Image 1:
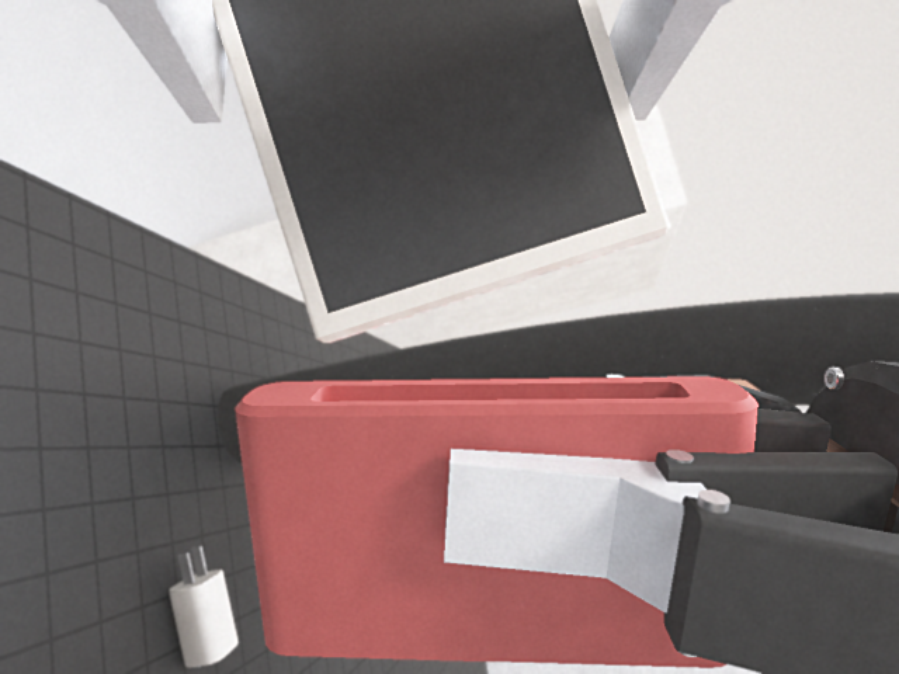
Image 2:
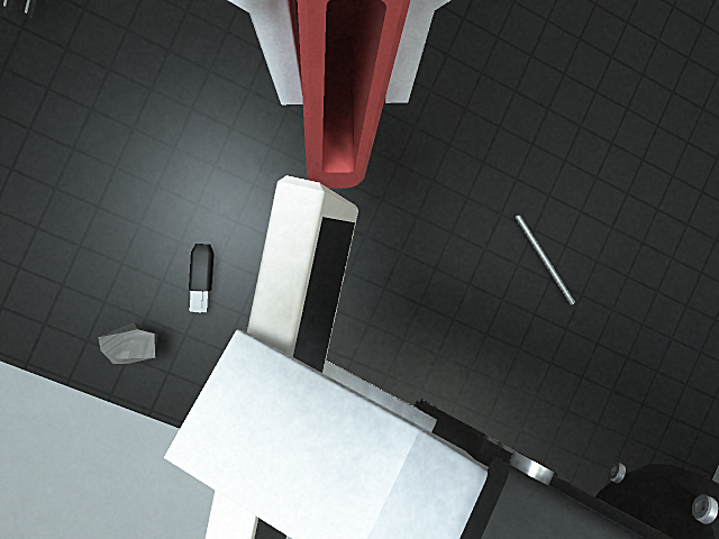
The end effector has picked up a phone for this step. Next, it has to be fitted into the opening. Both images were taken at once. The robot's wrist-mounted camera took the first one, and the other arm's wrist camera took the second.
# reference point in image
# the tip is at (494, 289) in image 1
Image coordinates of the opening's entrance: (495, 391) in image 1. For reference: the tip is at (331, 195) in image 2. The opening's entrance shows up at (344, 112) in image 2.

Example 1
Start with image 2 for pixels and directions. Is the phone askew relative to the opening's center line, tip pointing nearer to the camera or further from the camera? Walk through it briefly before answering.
If it were straight, the phone would be seen about 71° from end-on
It's seen about 88° from end-on
Its rear end leans 88 - 71 = 17° further from the camera, so its tip points nearer to the camera
Answer: nearer

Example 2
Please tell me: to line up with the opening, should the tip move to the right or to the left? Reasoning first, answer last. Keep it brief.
Tip at (331, 195), opening at (344, 112)
Gap along the axis ≈ 20.1 mm
Pushed straight in, it lands at (331, 112)
Its miss has a component of 13.5 px to the left
Scale that way ≈ 4.32 px/mm
Offset = 13.5 / 4.32 = 3.1 mm
Answer: right

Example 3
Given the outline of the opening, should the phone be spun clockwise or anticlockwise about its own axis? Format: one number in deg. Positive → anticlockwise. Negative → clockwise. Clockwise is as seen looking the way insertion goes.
-8

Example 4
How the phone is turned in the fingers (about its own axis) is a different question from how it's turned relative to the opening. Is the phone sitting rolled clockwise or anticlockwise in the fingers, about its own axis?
clockwise

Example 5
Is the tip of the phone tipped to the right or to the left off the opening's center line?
right

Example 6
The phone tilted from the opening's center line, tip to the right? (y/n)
yes
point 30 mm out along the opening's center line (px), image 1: (492, 240)
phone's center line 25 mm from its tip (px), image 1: (455, 169)
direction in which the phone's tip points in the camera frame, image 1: [0.30, 0.95, -0.01]
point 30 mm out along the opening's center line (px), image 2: (346, 238)
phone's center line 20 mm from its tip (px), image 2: (313, 281)
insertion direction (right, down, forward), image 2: [-0.02, -0.98, 0.18]
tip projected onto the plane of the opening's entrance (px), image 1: (496, 386)
